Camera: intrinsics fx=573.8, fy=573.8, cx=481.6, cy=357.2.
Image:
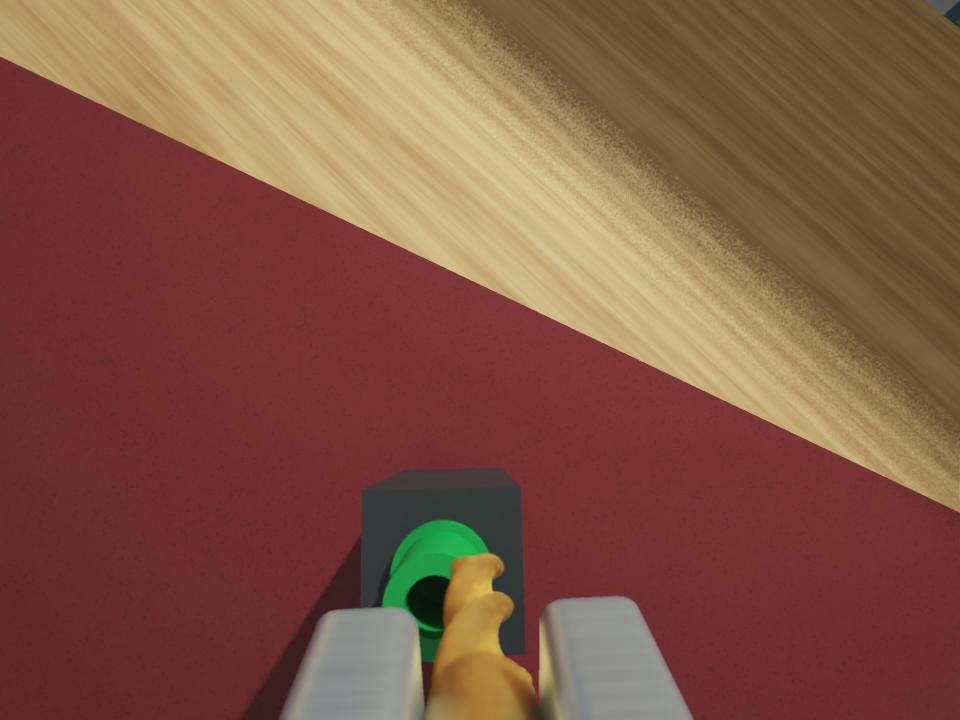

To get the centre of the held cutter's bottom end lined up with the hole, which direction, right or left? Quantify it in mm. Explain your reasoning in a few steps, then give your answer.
Leading end at (476, 568), hole at (434, 607)
Gap along the axis ≈ 6.2 mm
Pushed straight in, it lands at (476, 561)
Its miss has a component of 41.7 px right
Scale that way ≈ 5.33 px/mm
Offset = 41.7 / 5.33 = 7.8 mm
Final answer: 7.8 mm left
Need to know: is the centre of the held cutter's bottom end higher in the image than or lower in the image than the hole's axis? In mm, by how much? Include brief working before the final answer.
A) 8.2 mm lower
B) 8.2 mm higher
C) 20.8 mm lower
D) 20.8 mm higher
Leading end at (476, 568), hole at (434, 607)
Gap along the axis ≈ 6.2 mm
Pushed straight in, it lands at (476, 561)
Its miss has a component of 45.8 px up in the image
Scale that way ≈ 5.57 px/mm
Offset = 45.8 / 5.57 = 8.2 mm
Final answer: B
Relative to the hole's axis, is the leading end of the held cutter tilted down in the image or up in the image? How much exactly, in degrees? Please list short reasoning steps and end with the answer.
Leading end at (476, 568)
50 mm back along its center line: (481, 691)
If it were straight, that would be at (481, 691)
The difference has a component of 0.0 px down in the image
At about 11.67 px/mm, that's 0.0 / 11.67 = 0.0 mm
Its tail end leans asin(0.0 / 50) = 0° that way
Final answer: 0°
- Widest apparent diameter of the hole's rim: 64 px
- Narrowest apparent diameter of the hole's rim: 61 px
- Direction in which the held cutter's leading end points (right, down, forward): [-0.02, 0.14, 0.99]
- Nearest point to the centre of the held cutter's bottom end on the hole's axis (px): (432, 617)
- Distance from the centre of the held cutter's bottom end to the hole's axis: 11.4 mm
